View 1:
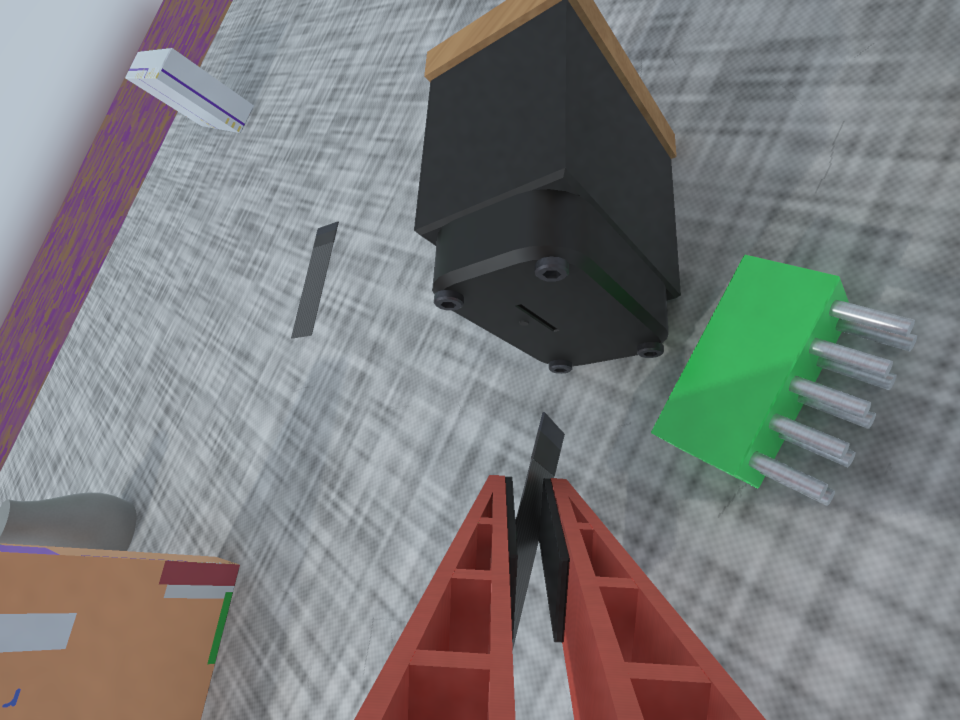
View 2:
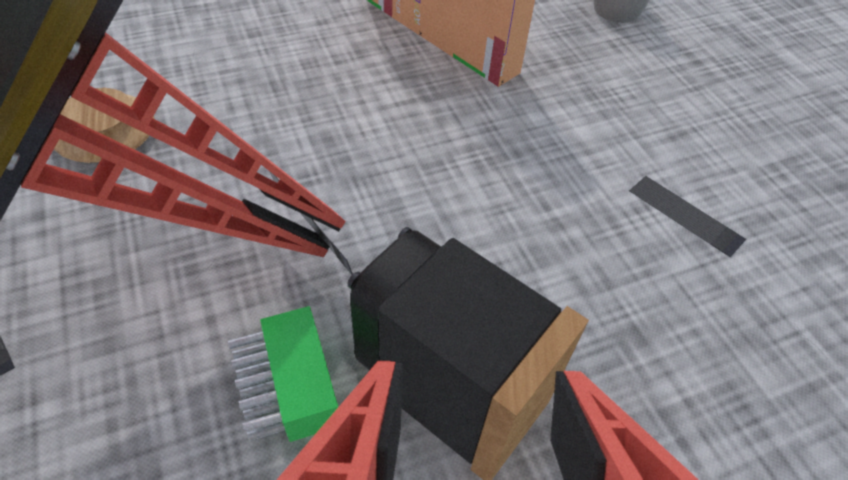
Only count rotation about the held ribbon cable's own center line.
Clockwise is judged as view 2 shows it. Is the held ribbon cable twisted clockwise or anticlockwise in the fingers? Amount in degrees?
24 degrees clockwise

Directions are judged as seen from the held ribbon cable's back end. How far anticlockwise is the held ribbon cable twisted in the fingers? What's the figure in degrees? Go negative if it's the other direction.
24

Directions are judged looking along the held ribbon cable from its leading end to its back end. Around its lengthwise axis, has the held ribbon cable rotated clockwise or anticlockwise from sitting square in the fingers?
clockwise

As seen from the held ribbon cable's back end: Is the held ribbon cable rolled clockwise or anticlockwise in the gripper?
anticlockwise
